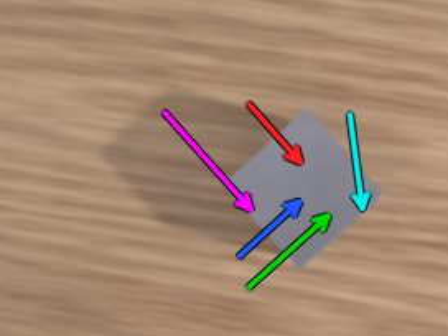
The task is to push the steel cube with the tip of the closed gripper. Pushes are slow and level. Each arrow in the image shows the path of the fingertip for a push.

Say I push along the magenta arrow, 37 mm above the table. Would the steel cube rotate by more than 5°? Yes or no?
Yes
